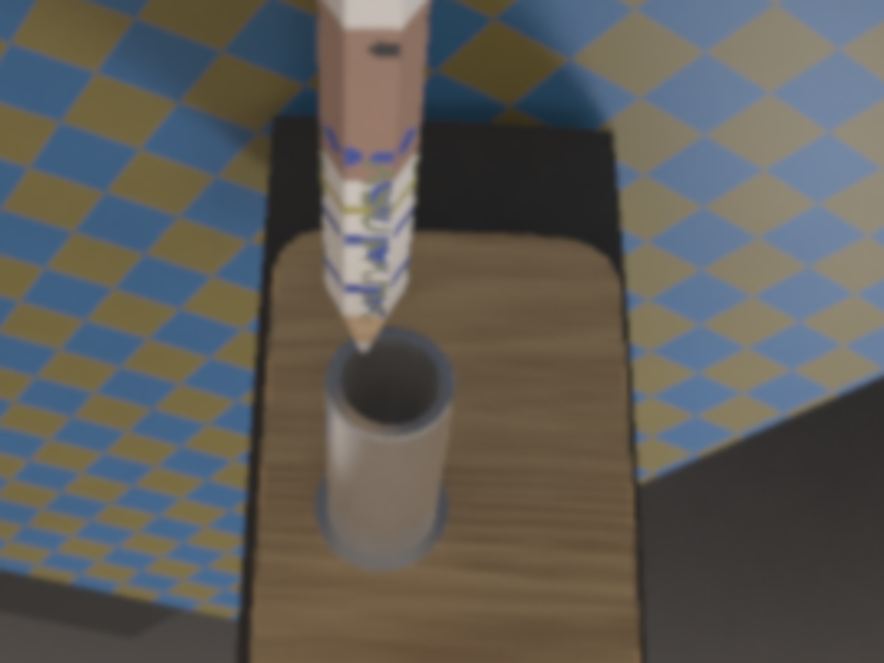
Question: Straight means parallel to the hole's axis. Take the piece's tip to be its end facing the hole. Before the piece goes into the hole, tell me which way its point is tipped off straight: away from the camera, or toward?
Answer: Away
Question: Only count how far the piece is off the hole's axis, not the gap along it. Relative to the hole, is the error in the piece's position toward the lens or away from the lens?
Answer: Away from the lens
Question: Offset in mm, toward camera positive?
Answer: -3.5 mm
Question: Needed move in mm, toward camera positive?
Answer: 3.5 mm
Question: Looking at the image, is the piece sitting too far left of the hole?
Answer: Yes
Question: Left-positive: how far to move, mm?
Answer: -3.5 mm
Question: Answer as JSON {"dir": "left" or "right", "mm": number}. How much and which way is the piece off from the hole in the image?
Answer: {"dir": "left", "mm": 3.5}
